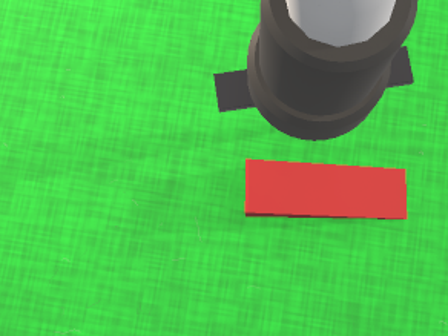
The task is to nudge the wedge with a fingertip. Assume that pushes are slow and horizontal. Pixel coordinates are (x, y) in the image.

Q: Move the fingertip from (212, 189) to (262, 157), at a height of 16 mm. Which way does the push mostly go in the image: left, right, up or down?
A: right

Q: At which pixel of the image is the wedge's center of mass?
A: (304, 190)

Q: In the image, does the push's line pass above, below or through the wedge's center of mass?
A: Above it

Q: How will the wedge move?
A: It slides, and turns clockwise by about 15° (seen from above).
